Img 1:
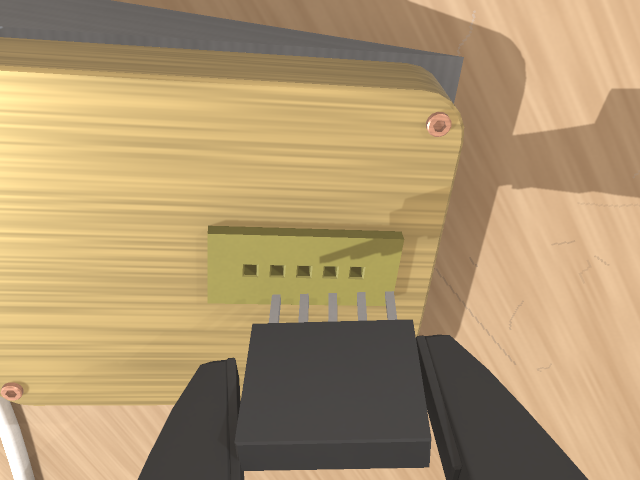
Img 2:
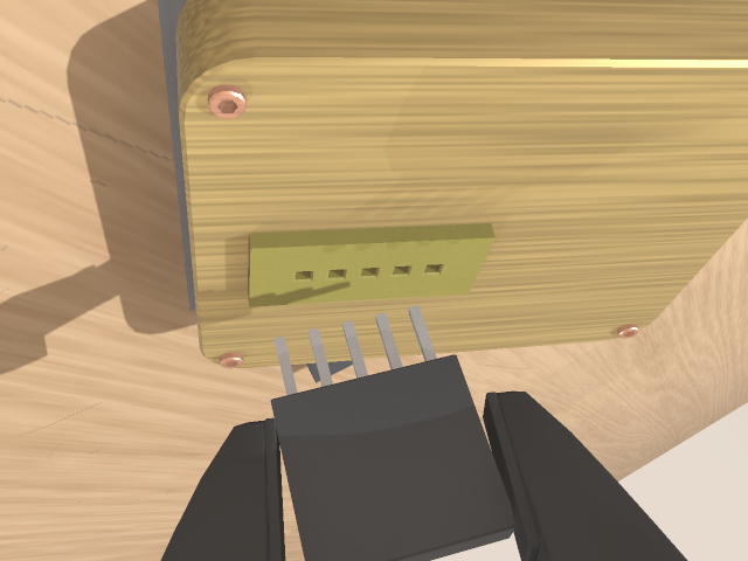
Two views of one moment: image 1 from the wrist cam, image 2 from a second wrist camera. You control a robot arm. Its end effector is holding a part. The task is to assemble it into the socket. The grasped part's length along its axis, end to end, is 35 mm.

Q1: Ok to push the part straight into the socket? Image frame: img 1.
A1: No. Swing the part's rear end 6° right, pivoting on its leading end. Roll it 8° clockwise, as seen from its rear end. Shift the part 4.5 mm left. Then guide it straight in.
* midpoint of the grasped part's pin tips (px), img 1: (332, 296)
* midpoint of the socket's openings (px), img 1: (304, 271)
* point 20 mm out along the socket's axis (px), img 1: (313, 343)
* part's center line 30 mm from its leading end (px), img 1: (333, 429)
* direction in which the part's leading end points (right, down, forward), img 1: [0.01, -0.56, 0.83]
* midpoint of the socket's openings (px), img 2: (369, 273)
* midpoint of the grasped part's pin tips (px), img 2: (347, 323)
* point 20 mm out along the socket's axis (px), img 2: (391, 392)
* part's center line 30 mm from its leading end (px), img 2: (404, 523)
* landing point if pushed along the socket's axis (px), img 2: (339, 277)
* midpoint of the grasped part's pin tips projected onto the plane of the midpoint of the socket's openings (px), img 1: (328, 269)
